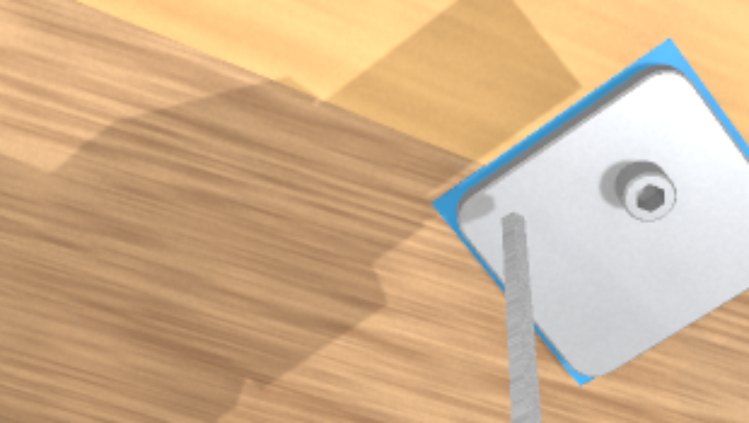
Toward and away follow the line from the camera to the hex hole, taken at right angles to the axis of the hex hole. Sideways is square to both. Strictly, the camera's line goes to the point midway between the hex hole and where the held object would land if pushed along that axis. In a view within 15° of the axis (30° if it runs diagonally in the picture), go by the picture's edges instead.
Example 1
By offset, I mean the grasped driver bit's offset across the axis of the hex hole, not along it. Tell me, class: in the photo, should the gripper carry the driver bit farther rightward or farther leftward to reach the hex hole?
It should carry it farther rightward.
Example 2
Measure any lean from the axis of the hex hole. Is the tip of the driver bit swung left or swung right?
It's swung right.
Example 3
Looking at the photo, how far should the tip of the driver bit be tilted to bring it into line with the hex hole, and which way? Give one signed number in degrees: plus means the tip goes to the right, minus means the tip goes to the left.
-9.8°
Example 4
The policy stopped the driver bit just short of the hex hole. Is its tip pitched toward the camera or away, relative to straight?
Its tip is pitched toward the camera.
